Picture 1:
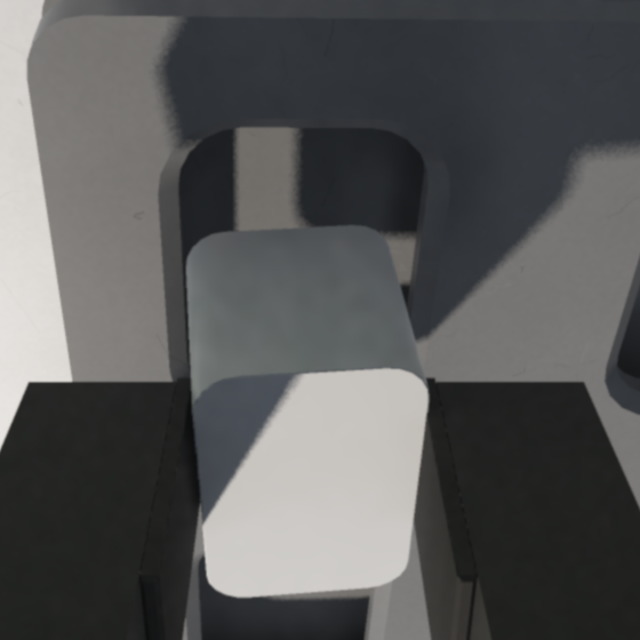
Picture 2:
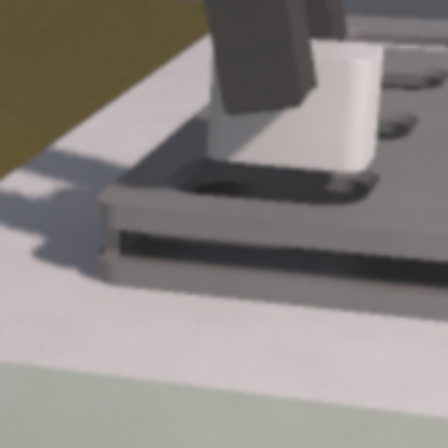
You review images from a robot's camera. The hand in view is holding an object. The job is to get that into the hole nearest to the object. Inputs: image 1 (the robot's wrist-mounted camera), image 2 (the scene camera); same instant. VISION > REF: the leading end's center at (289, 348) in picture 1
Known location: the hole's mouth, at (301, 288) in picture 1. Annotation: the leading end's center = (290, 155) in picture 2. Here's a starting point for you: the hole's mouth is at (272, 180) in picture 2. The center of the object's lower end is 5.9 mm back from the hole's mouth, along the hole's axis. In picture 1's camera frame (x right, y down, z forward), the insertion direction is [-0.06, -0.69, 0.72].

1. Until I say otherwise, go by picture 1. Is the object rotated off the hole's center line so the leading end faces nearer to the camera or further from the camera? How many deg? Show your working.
If it were straight, the object would be seen about 39° from end-on
It's seen about 41° from end-on
Its rear end leans 41 - 39 = 2° further from the camera, so its leading end points nearer to the camera
Answer: nearer, 2 deg
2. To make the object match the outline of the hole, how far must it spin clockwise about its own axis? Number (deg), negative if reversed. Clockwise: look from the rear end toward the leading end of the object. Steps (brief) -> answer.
Across its leading end, its midline runs from (193, 353) to (383, 342)
Matched to the hole, that would run from (193, 351) to (383, 344)
So it's rolled about 2° anticlockwise
Answer: 2
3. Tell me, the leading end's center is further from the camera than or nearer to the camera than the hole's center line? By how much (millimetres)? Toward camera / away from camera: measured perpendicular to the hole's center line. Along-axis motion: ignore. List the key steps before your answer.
Picture 1: leading end at (289, 348), hole at (301, 288)
Picture 2: leading end at (290, 155), hole at (272, 180)
Let g be the gap along the axis, d the offset away from picture 1's camera, and s the offset to the right in picture 1
s ≈ -1.9 mm
In picture 1 it looks 6.4 mm out along the axis: 0.59 g + 0.81 d + 0.01 s = 6.4
In picture 2 it looks 5.0 mm out along the axis: 0.96 g - 0.03 d + 0.27 s = 5.0
Solving: g = 5.9 mm, d = 3.7 mm
Answer: further, 3.7 mm
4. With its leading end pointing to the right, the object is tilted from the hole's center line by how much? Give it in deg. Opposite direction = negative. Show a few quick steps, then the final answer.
Leading end at (289, 348)
20 mm back along its center line: (308, 481)
If it were straight, that would be at (299, 479)
The difference has a component of 9.1 px to the right
At about 10.34 px/mm, that's 9.1 / 10.34 = 0.9 mm
Its rear end leans asin(0.9 / 20) = 3° that way, so its leading end points to the left
Answer: -3
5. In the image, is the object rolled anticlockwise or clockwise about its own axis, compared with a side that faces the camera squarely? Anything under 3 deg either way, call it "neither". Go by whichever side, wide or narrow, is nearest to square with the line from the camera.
clockwise
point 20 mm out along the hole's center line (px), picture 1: (312, 408)
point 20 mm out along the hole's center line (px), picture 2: (276, 83)
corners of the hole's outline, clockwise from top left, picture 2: (167, 189), (202, 157), (375, 170), (351, 205)
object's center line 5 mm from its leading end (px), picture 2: (292, 130)
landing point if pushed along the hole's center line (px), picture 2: (289, 183)
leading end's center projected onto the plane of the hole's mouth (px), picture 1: (286, 315)
